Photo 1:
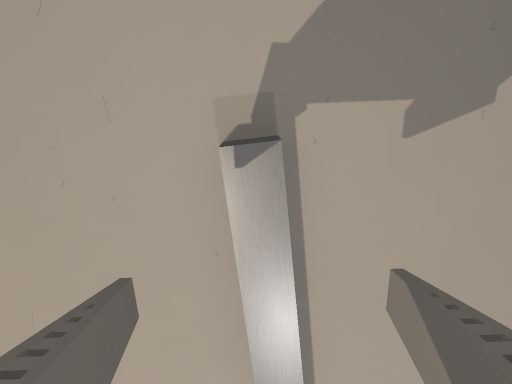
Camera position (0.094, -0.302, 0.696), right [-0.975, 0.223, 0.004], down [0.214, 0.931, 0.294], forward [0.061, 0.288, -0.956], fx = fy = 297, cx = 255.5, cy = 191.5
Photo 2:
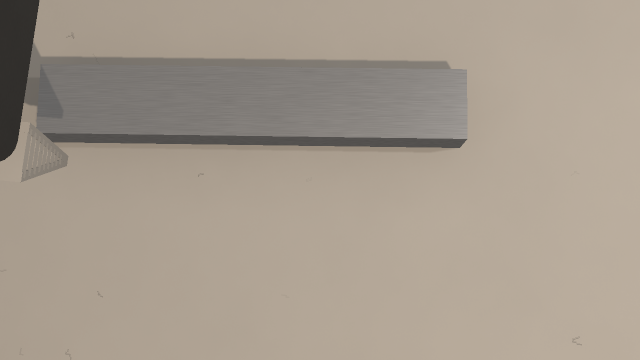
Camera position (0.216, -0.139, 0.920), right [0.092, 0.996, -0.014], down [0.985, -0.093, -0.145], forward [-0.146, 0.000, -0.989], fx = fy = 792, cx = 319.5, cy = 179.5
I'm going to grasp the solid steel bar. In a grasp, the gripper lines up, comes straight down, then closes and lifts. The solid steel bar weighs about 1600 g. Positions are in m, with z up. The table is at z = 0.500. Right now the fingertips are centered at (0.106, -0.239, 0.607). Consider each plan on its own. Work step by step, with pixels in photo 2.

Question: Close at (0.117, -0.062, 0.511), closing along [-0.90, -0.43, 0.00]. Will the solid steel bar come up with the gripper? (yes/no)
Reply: Open fingertips: (415, 24) and (503, 163)
Their height above the table: 0.011 m
Way in: clear.
The fingers overlap it by 0.014 m from their tips.
They meet a corner or a slope.
That's too steep for friction to hold.
Answer: no

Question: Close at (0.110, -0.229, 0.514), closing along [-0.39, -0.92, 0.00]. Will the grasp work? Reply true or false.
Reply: Open fingertips: (64, 85) and (221, 134)
Their height above the table: 0.014 m
Way in: a finger hits the solid steel bar at (231, 117).
Answer: false
